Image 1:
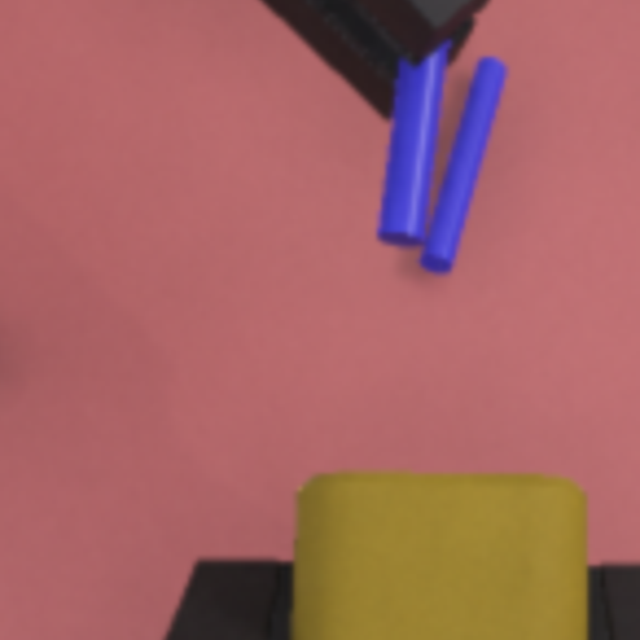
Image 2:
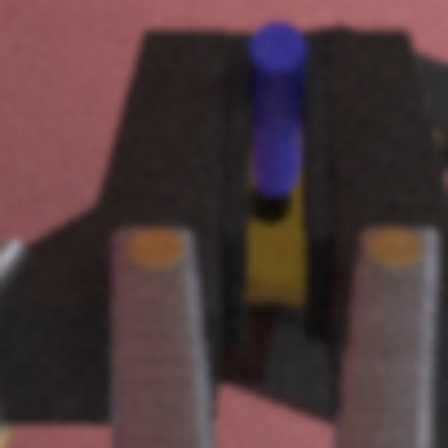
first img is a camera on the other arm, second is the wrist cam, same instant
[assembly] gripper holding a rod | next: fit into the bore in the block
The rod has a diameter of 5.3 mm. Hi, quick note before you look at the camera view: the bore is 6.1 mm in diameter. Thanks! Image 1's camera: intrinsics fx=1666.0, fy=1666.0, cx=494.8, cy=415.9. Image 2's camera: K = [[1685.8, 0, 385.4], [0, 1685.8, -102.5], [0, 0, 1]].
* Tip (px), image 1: (400, 239)
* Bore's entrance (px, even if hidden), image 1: (413, 502)
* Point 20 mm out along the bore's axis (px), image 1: (416, 324)
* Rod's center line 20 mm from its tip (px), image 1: (421, 75)
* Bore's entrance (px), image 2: (270, 202)
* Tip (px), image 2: (275, 174)
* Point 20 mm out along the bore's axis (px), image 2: (270, 172)
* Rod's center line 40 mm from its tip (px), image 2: (278, 47)
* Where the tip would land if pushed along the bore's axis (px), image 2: (274, 218)
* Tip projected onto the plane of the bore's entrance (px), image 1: (395, 500)

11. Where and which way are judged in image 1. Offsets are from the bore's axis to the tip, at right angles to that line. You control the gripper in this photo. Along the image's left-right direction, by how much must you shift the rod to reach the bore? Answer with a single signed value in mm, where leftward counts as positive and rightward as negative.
-2.0 mm

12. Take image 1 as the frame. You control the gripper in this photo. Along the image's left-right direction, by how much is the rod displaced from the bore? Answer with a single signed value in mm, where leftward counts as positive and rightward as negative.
+2.0 mm

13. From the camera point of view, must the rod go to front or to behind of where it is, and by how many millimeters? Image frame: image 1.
To behind, 1.0 mm

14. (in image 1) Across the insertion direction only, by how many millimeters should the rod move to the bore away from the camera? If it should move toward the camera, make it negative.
+1.0 mm

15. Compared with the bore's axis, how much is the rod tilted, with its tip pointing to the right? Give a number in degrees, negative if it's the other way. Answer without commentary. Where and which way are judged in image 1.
-6

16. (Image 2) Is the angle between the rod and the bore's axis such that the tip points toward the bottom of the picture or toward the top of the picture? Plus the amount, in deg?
Down, 6°

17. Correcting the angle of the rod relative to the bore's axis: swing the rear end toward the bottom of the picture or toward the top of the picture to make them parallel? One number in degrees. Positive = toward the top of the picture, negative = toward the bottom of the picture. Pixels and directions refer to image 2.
-6

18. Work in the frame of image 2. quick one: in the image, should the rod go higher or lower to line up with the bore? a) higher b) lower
a
